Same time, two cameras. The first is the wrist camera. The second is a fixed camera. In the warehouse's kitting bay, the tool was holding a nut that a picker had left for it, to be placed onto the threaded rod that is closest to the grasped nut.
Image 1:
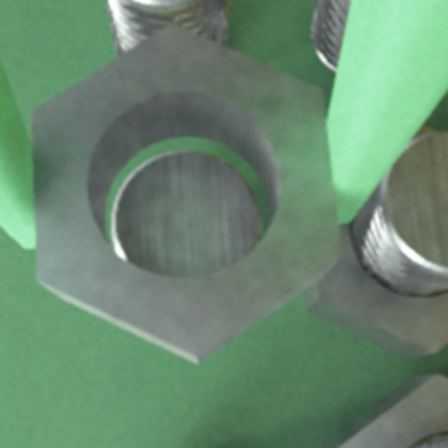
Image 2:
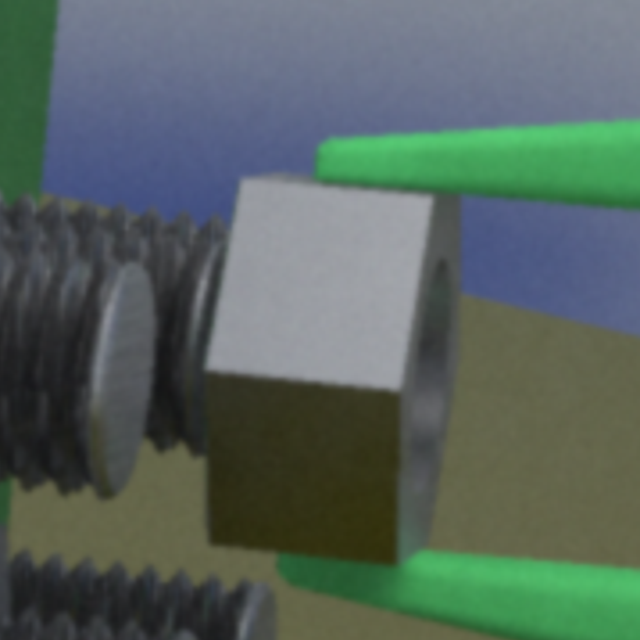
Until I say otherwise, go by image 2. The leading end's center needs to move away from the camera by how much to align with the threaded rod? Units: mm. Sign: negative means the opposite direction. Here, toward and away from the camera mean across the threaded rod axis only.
-0.3
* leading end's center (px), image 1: (187, 215)
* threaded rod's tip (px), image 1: (185, 220)
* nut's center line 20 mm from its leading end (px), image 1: (184, 182)
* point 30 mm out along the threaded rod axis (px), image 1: (182, 168)
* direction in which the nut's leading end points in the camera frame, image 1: [-0.01, 0.25, 0.97]
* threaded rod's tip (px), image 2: (220, 350)
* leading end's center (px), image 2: (241, 355)
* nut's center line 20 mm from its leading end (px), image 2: (427, 374)
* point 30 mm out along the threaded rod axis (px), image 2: (499, 382)
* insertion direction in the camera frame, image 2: [-0.96, -0.11, 0.25]
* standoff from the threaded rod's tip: 2.3 mm
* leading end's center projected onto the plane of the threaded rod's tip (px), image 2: (220, 352)
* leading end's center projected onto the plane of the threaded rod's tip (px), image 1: (187, 218)
